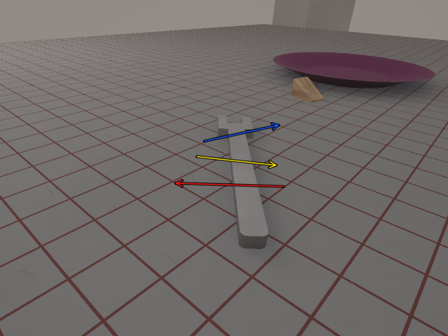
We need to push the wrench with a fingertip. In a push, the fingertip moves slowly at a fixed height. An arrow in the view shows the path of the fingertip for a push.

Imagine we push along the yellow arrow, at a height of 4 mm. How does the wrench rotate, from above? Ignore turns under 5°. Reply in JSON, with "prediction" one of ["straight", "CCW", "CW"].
{"prediction": "CCW"}
